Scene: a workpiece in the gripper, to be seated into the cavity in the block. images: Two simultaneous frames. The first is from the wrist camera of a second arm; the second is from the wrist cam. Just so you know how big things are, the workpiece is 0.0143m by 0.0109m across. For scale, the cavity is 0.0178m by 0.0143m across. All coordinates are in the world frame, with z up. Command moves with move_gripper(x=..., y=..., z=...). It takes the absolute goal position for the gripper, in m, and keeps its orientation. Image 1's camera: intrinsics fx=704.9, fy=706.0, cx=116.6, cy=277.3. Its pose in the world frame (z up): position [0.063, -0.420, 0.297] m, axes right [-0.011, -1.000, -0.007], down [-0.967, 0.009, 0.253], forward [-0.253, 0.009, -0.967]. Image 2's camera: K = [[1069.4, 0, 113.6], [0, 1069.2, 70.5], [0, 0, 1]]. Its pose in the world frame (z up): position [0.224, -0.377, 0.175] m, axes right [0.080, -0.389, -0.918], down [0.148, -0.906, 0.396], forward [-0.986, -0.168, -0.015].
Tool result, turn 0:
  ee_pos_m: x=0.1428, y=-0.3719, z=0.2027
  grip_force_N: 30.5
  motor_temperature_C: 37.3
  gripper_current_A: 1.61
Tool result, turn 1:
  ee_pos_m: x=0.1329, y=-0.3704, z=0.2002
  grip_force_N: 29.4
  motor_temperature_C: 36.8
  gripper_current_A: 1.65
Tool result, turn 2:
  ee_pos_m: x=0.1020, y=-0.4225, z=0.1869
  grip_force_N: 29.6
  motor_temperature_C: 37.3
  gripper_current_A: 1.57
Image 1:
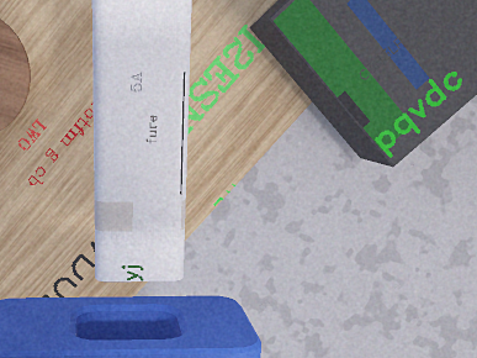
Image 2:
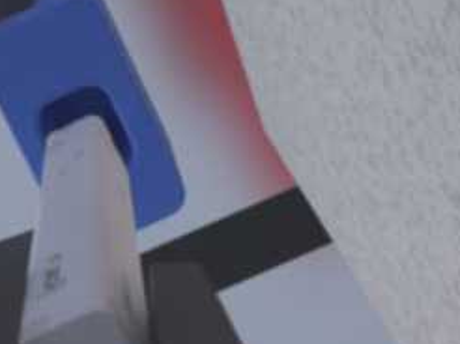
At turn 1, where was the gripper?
x=0.1329, y=-0.3704, z=0.2002
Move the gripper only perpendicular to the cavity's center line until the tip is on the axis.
move_gripper(x=0.1020, y=-0.4208, z=0.1865)
